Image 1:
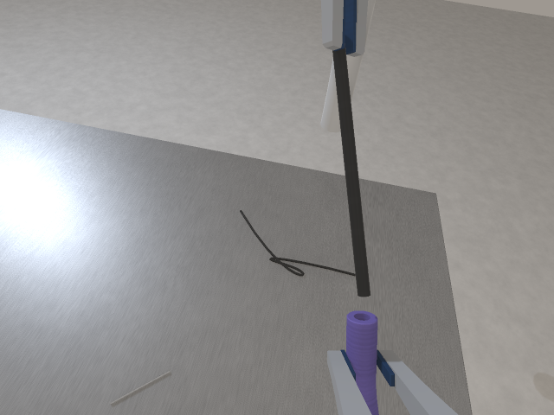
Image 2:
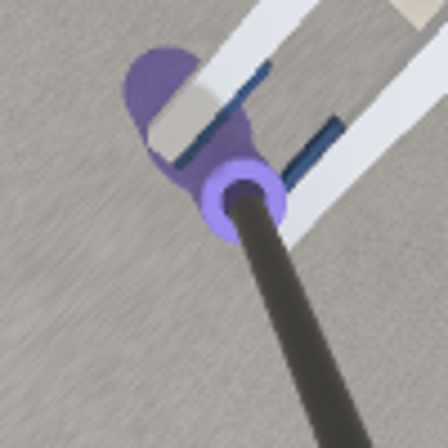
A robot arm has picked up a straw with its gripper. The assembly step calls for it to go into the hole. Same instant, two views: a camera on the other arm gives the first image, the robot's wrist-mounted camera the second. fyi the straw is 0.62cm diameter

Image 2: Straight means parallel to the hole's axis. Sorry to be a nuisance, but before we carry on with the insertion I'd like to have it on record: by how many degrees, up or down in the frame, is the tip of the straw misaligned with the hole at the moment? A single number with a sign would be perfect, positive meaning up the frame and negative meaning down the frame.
+8.4°
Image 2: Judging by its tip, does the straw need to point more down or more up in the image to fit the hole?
down
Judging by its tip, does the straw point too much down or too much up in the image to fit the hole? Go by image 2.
up
